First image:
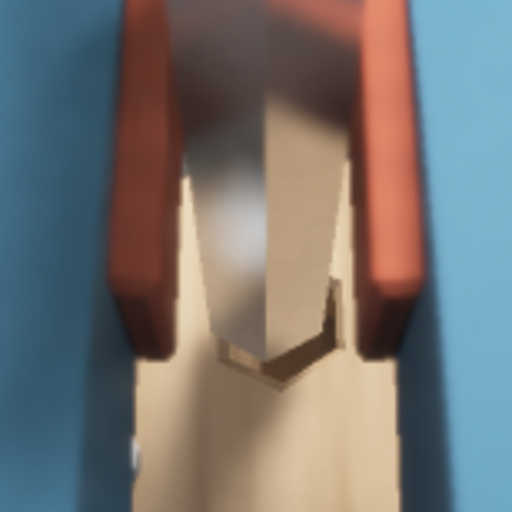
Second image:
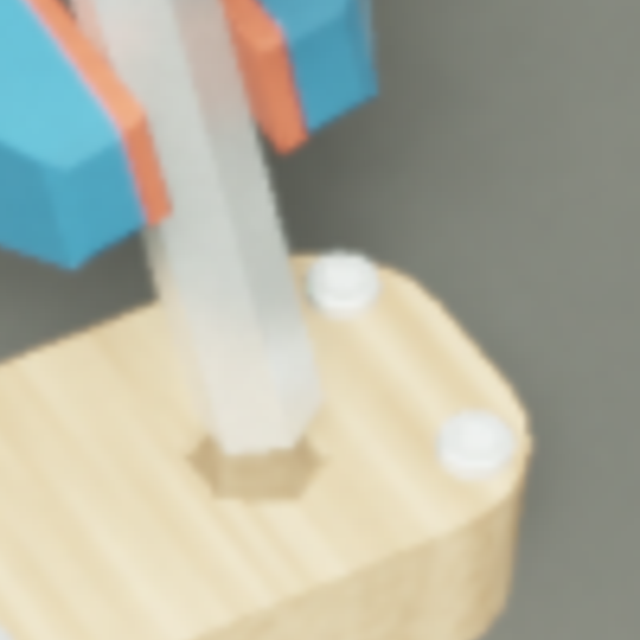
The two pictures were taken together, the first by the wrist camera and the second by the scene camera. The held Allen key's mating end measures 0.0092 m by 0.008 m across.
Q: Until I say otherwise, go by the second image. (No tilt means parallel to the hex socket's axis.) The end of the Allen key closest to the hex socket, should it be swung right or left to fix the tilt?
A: It should be swung left.

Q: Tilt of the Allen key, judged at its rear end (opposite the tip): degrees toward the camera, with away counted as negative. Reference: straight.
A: 7°

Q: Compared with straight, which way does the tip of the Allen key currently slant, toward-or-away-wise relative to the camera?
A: Away from the camera
